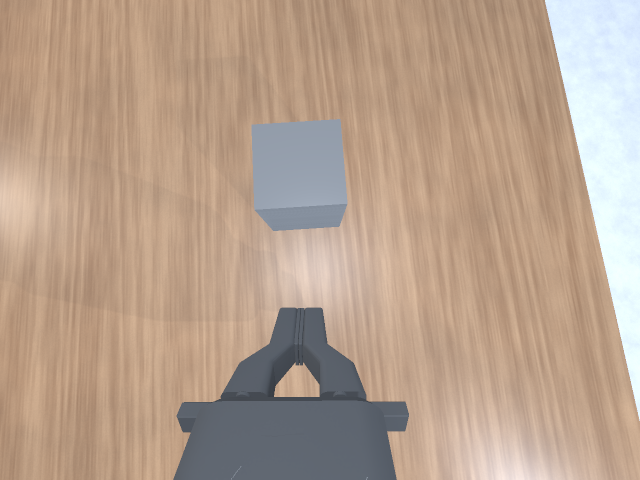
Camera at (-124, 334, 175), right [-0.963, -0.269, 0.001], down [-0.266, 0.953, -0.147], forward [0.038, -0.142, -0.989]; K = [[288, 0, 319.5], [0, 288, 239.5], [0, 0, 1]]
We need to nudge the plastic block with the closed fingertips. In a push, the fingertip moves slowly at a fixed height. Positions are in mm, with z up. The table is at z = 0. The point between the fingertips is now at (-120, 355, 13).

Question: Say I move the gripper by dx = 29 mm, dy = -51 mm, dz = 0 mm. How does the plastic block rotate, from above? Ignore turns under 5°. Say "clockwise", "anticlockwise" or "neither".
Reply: clockwise

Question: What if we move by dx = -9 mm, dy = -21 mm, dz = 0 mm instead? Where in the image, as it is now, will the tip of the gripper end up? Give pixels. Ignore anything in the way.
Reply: (327, 286)

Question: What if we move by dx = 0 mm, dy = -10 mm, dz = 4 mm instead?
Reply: (306, 300)

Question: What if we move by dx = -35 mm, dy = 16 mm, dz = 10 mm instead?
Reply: (358, 371)

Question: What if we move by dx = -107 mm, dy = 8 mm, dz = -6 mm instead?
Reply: (486, 385)
